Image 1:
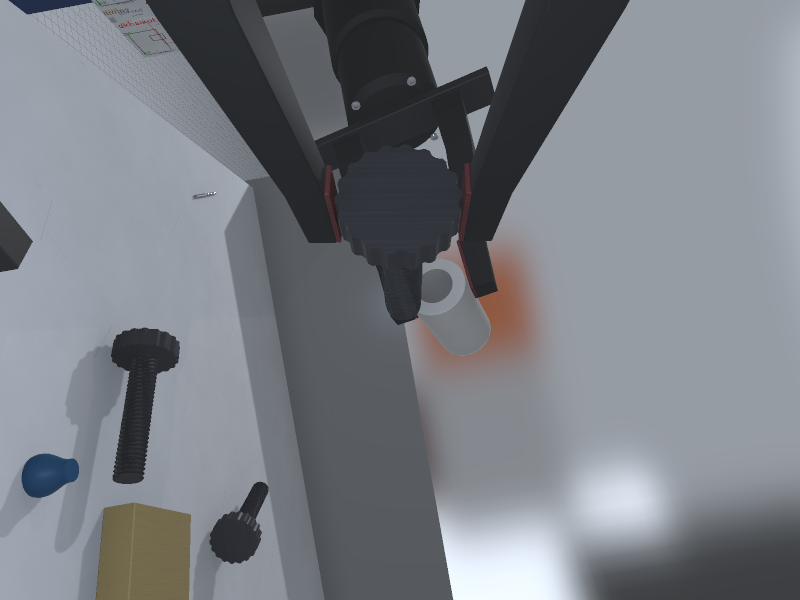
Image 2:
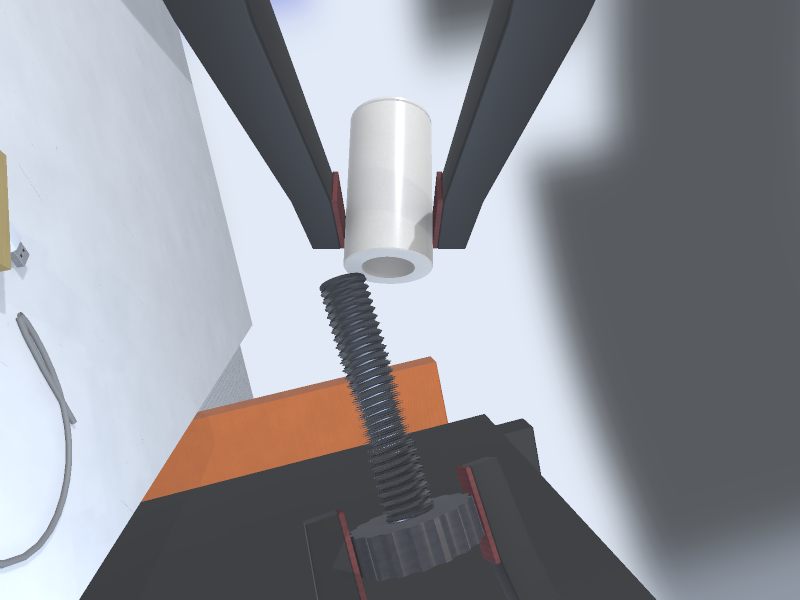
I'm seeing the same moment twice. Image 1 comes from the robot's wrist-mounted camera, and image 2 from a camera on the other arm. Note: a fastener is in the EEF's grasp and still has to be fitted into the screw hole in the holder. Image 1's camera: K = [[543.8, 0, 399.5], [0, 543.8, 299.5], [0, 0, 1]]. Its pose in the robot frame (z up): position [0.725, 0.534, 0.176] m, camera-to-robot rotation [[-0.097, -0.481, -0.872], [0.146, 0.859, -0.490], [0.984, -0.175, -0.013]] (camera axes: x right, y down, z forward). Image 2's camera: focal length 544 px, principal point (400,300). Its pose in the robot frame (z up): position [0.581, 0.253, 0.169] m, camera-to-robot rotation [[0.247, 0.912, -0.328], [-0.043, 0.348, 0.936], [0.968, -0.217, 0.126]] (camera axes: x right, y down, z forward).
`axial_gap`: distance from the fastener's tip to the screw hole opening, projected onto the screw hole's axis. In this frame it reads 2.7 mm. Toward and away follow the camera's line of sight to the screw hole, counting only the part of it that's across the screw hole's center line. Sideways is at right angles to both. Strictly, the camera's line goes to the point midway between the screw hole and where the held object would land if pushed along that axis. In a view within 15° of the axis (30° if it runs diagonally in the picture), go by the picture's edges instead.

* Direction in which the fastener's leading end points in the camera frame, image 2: [-0.29, -0.93, 0.20]

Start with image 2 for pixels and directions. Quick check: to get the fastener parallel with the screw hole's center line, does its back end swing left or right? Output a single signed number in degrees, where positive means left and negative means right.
18
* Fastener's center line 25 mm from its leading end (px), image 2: (363,354)
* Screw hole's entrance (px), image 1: (434,285)

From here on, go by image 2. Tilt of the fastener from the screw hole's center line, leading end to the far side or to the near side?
Near side

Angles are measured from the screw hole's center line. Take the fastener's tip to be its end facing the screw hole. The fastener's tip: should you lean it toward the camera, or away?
away
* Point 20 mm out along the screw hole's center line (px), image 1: (420,264)

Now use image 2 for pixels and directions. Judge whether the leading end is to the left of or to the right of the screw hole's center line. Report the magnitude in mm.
14.7 mm left

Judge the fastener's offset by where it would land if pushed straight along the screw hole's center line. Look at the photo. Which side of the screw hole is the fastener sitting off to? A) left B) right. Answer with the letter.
A
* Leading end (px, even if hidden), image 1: (403,304)
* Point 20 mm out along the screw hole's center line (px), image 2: (387,328)
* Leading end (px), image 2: (341,281)
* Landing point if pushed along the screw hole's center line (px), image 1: (405,306)
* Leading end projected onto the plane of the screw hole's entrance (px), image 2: (342,273)
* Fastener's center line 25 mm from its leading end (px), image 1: (402,281)
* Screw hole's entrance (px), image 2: (388,267)

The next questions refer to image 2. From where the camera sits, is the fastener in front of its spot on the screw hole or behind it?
behind

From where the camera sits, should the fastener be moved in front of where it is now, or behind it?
in front
